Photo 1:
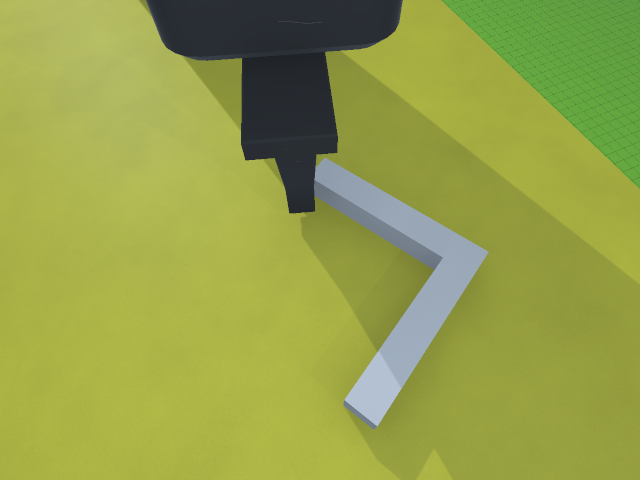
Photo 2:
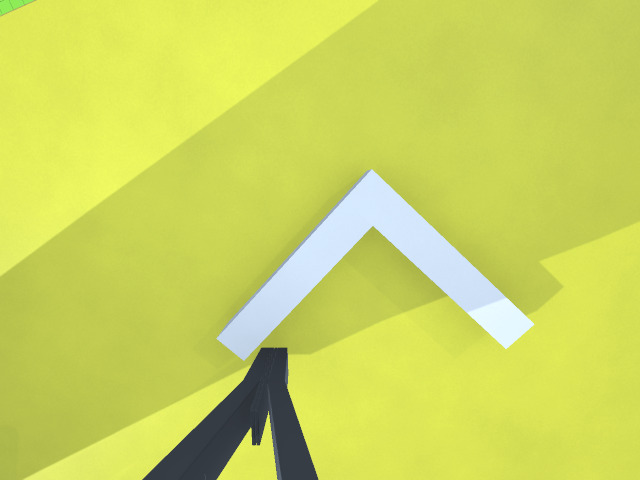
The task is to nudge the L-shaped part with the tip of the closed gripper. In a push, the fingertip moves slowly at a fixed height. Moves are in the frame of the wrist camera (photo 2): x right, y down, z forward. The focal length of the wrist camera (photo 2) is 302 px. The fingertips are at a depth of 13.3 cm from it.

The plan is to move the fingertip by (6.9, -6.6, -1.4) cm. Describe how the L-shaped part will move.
It slides along with almost no turn.

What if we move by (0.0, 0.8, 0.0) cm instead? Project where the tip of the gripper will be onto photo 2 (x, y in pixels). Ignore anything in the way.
(274, 378)
